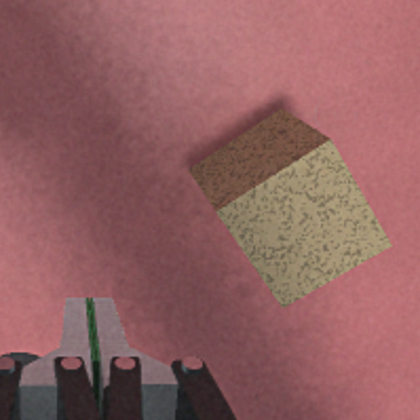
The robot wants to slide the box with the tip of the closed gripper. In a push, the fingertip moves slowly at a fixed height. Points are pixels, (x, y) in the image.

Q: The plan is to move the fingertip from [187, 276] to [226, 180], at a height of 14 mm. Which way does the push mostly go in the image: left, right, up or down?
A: up

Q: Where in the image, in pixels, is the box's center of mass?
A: [282, 204]

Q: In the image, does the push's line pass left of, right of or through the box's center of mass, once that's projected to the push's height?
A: Left of it

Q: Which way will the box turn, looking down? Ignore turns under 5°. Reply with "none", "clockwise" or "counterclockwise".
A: clockwise
